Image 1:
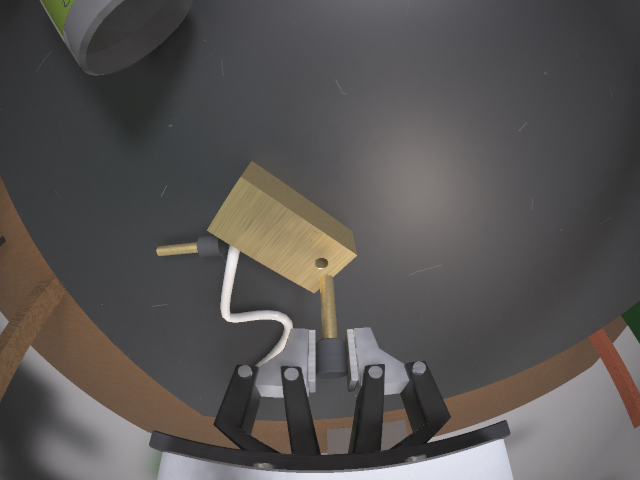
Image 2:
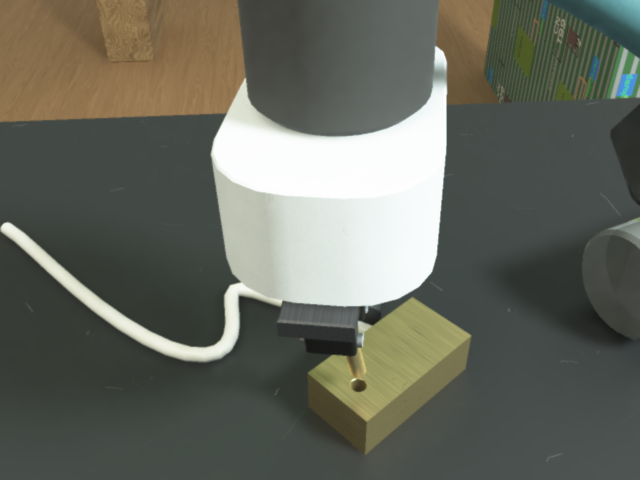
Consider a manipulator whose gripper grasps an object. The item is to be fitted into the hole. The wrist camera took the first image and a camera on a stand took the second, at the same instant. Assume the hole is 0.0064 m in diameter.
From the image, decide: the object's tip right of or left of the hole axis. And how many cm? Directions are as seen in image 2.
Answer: 0.0 cm
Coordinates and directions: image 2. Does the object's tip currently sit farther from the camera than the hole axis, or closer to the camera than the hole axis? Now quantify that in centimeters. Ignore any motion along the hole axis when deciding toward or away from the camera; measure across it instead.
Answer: closer, 0.2 cm
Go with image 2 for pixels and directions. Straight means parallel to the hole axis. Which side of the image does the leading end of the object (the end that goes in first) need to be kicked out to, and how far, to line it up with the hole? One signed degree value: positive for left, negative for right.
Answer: 12°
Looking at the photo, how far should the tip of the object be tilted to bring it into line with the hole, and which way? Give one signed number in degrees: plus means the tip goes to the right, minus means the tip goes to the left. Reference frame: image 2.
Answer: -12°
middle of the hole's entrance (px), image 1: (321, 263)
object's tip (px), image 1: (326, 277)
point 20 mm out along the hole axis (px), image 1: (322, 294)
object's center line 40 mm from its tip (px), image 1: (331, 365)
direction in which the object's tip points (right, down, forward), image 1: [-0.02, -0.71, 0.71]
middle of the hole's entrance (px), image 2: (358, 385)
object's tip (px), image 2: (358, 372)
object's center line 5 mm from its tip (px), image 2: (355, 363)
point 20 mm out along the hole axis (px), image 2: (359, 349)
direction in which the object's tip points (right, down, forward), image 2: [0.21, 0.77, 0.61]
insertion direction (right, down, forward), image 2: [0.00, 0.78, 0.63]
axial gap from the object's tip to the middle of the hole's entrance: 1.0 cm
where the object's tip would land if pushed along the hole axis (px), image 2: (357, 389)
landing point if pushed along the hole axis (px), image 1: (325, 263)
